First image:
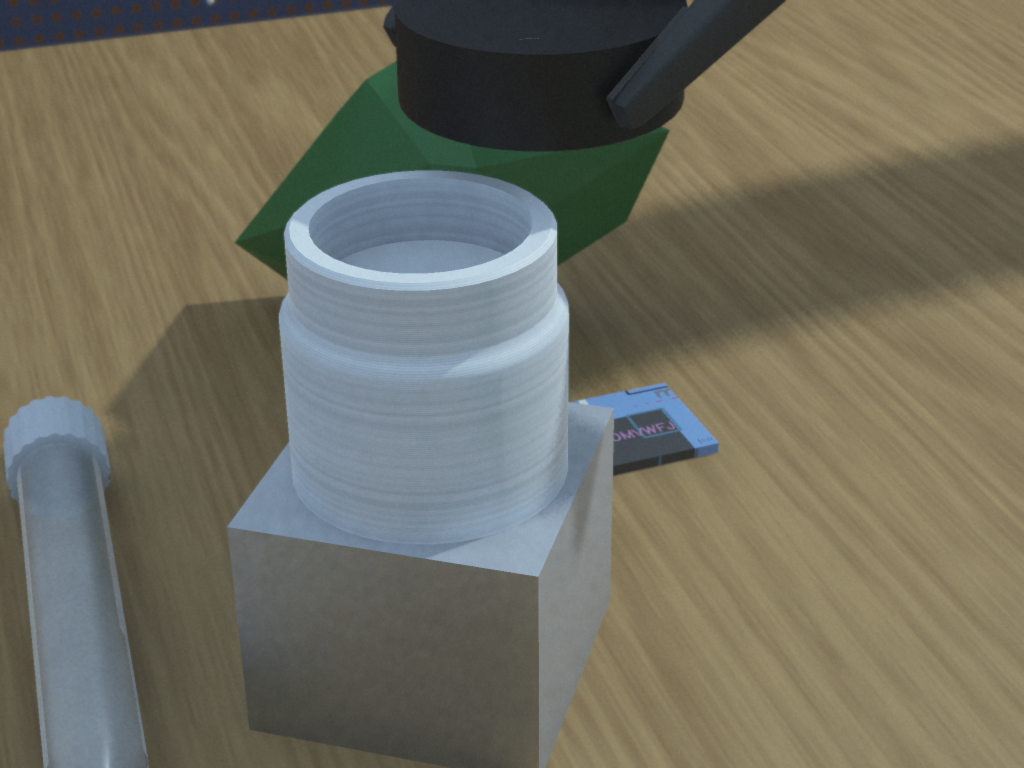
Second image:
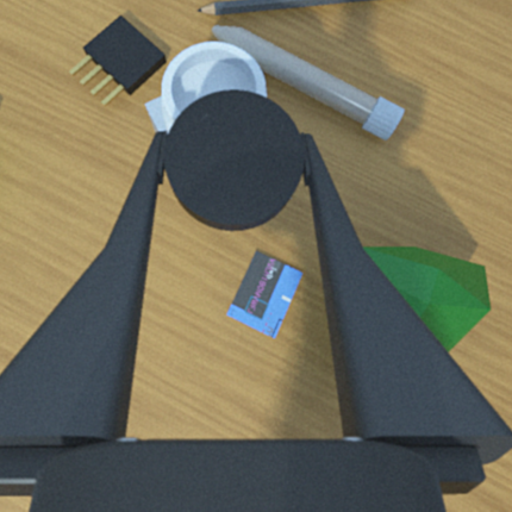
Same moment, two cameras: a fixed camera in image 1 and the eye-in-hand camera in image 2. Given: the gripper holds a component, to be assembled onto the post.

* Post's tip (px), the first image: (420, 223)
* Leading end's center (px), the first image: (541, 96)
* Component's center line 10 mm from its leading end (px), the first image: (540, 31)
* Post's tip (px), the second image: (213, 87)
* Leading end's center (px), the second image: (233, 166)
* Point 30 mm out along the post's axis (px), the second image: (212, 46)
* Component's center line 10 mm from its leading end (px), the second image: (234, 158)
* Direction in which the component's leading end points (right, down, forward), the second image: [-0.03, 0.28, 0.96]
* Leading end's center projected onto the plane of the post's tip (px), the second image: (232, 172)
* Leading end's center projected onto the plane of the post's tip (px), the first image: (541, 144)
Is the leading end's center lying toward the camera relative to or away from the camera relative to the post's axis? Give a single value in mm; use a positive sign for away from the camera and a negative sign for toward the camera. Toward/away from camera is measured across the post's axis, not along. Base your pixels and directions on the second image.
-31.4
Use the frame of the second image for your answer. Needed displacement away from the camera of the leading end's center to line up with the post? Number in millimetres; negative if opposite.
31.4
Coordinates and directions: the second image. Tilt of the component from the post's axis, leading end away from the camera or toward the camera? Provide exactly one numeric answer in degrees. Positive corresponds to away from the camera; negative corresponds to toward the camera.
0
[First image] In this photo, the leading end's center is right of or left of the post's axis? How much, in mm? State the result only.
Right, 17.5 mm
